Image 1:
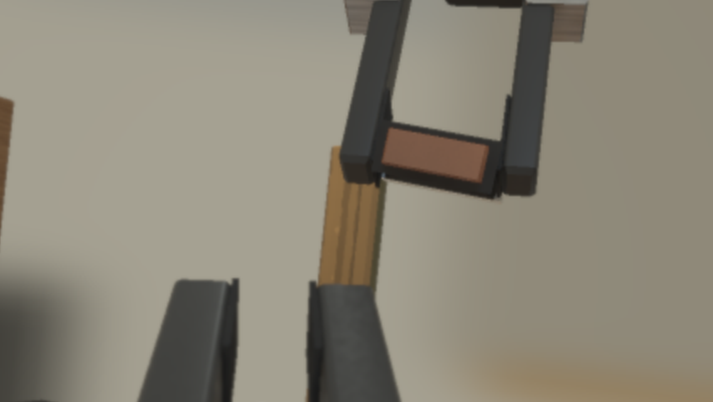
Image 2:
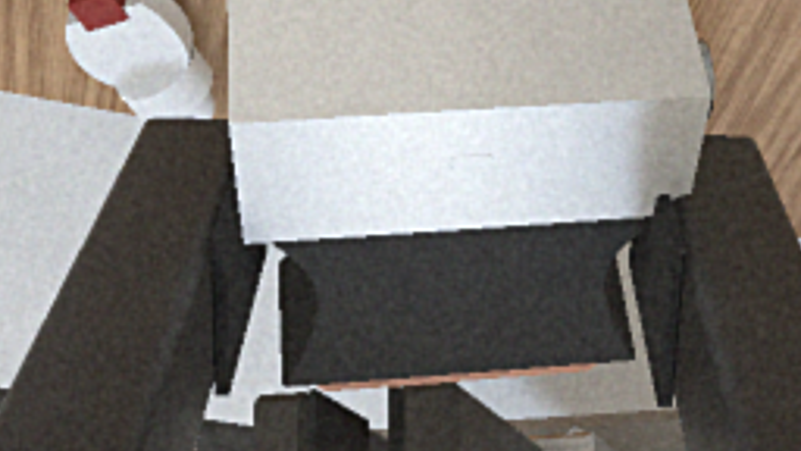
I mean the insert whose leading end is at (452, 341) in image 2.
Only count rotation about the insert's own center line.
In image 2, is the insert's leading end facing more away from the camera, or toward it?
Away
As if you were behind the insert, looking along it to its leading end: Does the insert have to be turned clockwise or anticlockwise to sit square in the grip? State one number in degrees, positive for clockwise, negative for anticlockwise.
+7
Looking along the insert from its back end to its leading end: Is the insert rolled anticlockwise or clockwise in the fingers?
Anticlockwise
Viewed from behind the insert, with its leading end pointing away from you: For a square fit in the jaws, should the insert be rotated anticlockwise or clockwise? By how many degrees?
Clockwise, 7 degrees
